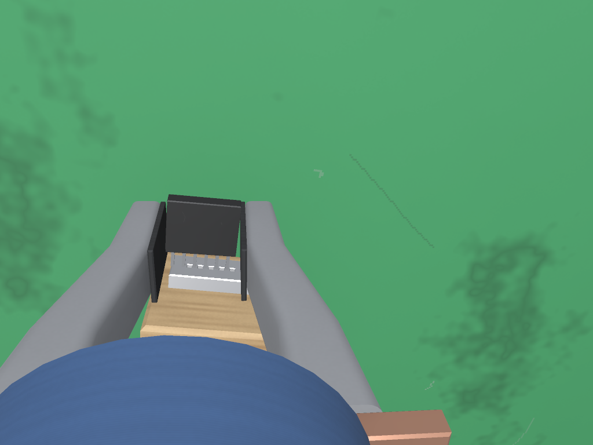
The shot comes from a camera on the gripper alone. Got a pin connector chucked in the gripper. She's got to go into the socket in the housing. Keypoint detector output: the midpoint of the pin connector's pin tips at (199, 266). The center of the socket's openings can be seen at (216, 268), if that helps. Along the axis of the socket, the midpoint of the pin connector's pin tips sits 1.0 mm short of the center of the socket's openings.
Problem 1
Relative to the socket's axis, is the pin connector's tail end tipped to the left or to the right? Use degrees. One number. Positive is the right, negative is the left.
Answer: 0
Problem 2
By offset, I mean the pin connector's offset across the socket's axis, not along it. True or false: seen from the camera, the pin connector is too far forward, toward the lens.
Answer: True
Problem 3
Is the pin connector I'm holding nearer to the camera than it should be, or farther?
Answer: It's nearer than it should be.
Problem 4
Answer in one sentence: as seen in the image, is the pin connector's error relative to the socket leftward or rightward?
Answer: Its error is leftward.
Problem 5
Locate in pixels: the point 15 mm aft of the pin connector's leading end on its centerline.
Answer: (202, 227)
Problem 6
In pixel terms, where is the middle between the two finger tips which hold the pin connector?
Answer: (203, 224)
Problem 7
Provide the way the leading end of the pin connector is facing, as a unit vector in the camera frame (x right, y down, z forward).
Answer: [-0.15, 0.86, 0.49]
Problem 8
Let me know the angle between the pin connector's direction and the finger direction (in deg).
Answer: 87
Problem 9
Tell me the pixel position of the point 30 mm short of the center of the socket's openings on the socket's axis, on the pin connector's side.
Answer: (224, 187)
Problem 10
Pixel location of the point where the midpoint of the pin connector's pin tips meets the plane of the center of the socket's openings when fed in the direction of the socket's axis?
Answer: (199, 269)
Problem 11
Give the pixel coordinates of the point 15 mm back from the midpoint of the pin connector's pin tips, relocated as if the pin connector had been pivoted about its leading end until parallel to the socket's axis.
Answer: (202, 227)
